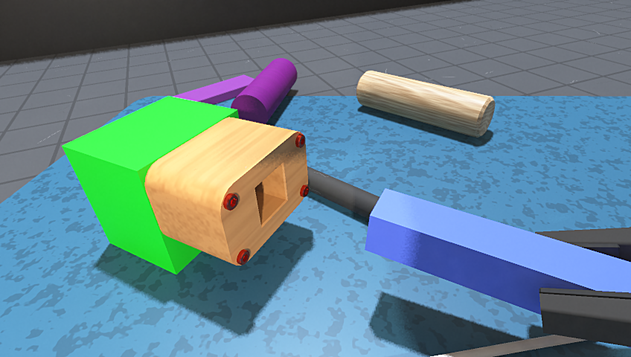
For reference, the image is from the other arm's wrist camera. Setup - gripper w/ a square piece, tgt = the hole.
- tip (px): (375, 218)
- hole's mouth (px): (272, 194)
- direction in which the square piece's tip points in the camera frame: [-0.90, -0.28, 0.34]
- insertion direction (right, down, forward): [-0.88, -0.24, 0.42]
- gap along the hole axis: 45.9 mm
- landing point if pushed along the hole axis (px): (273, 188)
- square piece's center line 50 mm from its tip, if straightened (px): (522, 262)

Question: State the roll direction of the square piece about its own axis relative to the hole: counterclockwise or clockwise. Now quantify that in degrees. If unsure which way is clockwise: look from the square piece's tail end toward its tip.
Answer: 0 deg

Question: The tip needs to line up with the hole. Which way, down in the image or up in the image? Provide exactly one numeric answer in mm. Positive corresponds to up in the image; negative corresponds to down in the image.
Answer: -2.6

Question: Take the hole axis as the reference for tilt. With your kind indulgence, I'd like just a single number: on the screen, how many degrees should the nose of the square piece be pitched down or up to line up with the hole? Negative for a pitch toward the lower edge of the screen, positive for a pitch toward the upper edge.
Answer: -2°

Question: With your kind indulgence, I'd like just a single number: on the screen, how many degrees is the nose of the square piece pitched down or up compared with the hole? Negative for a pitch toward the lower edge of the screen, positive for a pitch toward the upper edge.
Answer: +2°

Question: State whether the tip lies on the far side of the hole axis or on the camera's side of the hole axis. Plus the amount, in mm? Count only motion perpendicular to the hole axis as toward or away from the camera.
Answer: camera's side, 0.7 mm
